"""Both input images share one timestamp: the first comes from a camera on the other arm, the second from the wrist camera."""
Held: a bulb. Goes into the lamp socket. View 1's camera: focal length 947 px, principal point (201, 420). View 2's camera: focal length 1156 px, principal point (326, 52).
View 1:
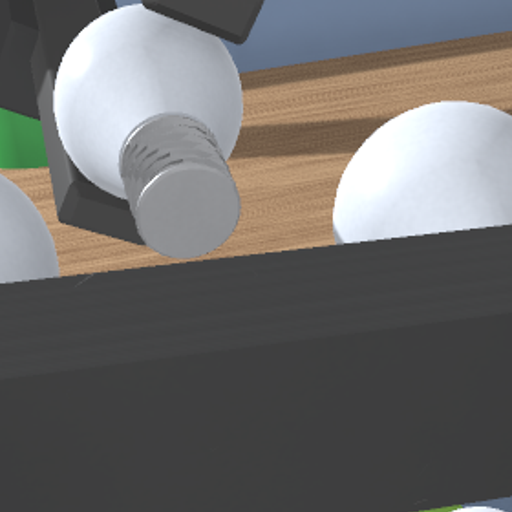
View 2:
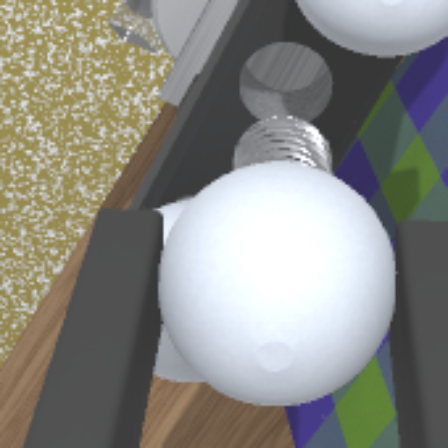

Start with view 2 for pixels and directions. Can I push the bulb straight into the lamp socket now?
Yes. It's lined up and straight, so push it straight in.
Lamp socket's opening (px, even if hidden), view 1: (233, 333)
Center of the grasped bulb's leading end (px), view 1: (189, 215)
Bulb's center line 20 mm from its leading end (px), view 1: (161, 140)
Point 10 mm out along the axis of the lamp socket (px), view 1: (213, 279)
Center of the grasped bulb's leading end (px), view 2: (283, 157)
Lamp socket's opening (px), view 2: (285, 85)
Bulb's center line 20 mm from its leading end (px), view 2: (279, 232)
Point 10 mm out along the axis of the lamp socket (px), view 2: (284, 112)
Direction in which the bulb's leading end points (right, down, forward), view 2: [-0.02, -0.39, 0.92]
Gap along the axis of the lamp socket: 0.0242 m
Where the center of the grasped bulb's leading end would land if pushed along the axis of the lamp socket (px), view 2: (286, 85)
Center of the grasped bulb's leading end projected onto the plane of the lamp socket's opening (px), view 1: (232, 333)
